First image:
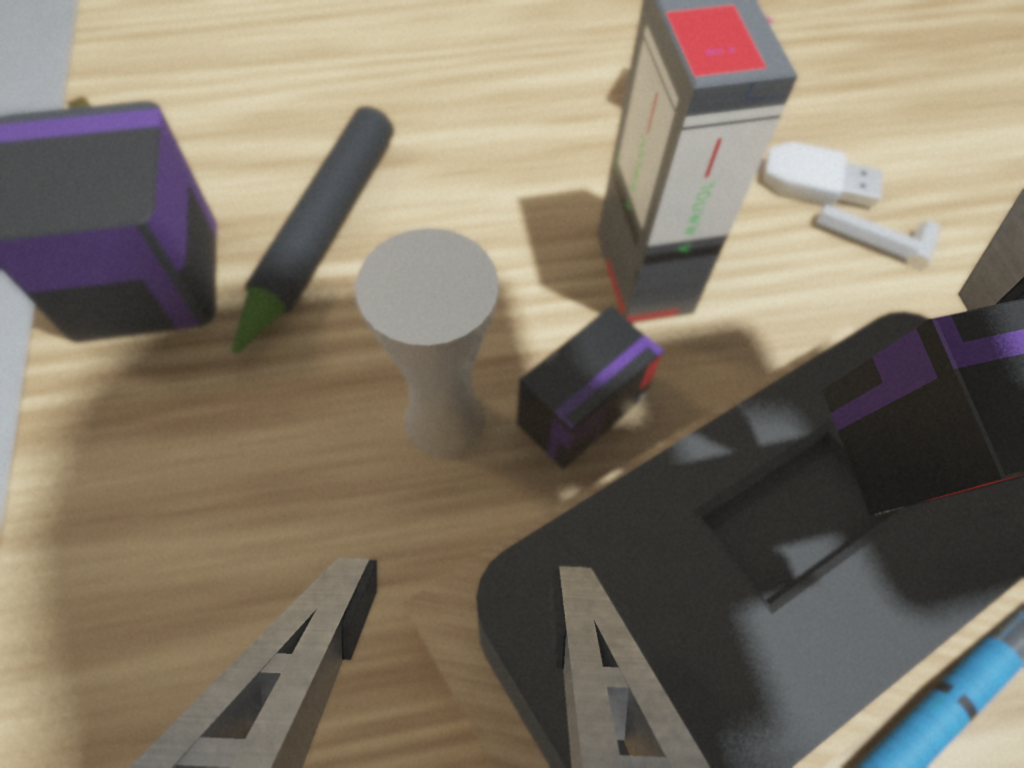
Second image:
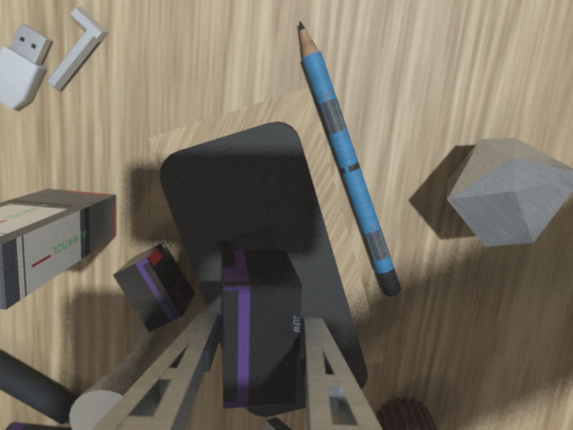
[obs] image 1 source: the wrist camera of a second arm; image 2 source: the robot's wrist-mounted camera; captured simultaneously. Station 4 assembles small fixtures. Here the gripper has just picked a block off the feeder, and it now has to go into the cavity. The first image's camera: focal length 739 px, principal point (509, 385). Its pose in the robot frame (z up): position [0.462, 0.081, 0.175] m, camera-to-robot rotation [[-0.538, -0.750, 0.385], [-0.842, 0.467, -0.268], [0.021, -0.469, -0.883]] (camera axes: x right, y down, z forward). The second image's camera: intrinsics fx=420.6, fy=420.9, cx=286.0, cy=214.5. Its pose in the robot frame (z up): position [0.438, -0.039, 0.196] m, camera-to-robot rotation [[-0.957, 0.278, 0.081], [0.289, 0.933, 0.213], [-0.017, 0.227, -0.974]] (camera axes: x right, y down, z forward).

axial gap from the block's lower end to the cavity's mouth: 3.5 cm
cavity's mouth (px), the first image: (803, 510)
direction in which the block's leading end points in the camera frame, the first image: [-0.06, 0.31, 0.95]
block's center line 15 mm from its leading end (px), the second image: (257, 326)
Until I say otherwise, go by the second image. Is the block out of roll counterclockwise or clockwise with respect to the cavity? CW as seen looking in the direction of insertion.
clockwise
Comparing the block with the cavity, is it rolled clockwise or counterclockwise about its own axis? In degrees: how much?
19° clockwise
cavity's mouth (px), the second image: (257, 275)
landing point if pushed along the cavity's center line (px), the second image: (262, 260)
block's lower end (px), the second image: (253, 301)
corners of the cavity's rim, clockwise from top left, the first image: (702, 513), (831, 428), (903, 507), (772, 603)
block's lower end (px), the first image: (947, 428)
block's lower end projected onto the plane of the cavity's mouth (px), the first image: (839, 510)
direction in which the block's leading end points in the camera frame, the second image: [-0.16, -0.23, 0.96]
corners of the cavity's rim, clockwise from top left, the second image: (220, 243), (268, 229), (293, 307), (247, 319)
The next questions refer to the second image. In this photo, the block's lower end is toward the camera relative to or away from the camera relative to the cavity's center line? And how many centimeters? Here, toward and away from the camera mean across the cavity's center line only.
0.6 cm toward
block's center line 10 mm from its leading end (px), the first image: (997, 407)
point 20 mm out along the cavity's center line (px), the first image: (852, 468)
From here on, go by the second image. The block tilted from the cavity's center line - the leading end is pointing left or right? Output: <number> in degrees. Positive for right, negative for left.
-10
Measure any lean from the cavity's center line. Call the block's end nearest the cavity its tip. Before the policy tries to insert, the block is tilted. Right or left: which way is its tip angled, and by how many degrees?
Left, 10 degrees
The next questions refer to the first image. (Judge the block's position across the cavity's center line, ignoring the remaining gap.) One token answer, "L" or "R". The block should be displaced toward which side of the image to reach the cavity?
L
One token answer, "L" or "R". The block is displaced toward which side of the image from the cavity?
R
